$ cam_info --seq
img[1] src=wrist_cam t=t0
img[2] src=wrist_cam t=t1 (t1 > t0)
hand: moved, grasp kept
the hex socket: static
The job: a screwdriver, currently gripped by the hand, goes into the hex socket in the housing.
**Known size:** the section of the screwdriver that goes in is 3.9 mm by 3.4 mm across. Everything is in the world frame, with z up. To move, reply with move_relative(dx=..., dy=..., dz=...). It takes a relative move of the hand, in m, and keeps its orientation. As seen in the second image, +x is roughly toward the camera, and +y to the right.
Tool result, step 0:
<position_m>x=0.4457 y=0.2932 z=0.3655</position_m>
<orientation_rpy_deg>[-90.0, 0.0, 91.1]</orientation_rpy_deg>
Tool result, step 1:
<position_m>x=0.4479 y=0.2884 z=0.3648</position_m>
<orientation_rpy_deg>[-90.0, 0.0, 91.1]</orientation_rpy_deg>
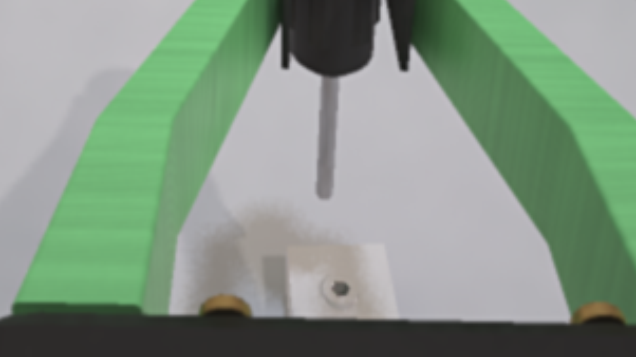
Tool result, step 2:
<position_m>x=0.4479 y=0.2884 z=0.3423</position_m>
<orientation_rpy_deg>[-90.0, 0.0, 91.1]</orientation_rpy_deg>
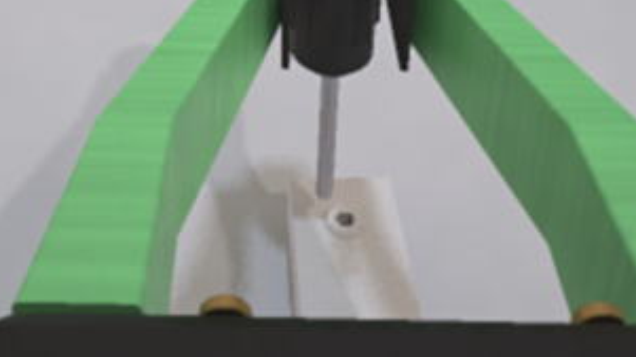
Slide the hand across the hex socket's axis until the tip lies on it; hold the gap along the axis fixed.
move_relative(dx=0.0016, dy=0.0049, dz=0.0000)

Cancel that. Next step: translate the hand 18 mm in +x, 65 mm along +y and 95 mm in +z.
move_relative(dx=0.0180, dy=0.0650, dz=0.0950)
